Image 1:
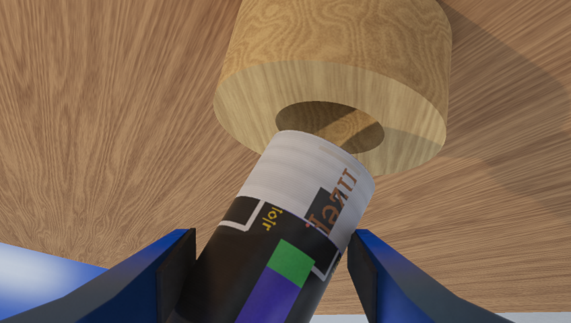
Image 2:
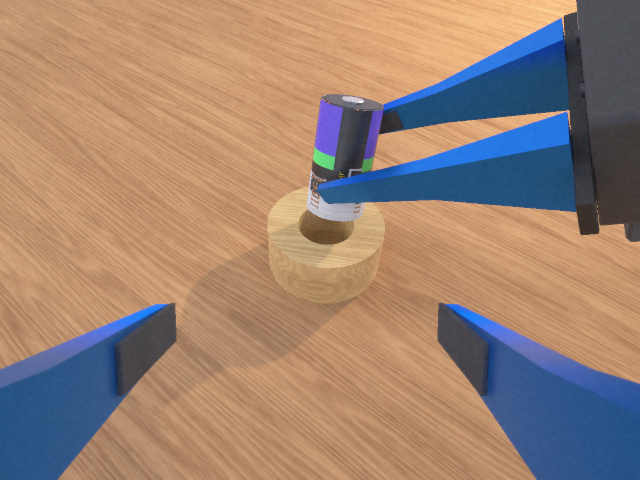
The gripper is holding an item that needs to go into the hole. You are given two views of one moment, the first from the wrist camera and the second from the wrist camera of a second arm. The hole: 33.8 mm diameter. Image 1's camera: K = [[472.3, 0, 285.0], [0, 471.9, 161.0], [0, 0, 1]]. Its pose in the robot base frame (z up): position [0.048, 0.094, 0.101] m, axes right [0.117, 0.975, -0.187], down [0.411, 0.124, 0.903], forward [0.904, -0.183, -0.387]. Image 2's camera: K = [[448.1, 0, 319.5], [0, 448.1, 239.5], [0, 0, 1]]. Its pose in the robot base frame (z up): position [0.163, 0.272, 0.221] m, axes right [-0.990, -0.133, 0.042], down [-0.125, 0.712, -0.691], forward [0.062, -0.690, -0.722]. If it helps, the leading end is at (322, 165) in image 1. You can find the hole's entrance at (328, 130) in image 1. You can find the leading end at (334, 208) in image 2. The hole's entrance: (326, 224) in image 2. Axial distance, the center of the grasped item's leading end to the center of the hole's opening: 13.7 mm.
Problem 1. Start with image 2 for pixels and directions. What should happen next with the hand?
Tilt the item's rear end 4 degrees left and 17 degrees toward the camera, pivoting on its leading end. Shift the item 4 mm left and 1 mm away from the camera. Then guide it straight in.
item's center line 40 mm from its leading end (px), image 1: (253, 289)
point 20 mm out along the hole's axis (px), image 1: (318, 190)
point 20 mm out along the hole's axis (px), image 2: (328, 199)
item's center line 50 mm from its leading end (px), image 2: (349, 122)
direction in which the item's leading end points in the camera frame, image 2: [-0.13, 0.86, 0.48]
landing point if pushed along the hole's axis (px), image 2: (333, 225)
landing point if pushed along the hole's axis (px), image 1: (329, 123)

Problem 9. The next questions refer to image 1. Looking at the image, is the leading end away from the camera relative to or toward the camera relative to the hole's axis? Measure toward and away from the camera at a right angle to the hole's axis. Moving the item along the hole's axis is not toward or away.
toward

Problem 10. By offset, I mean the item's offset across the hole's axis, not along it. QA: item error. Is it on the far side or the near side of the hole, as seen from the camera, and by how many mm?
Near side, 4 mm
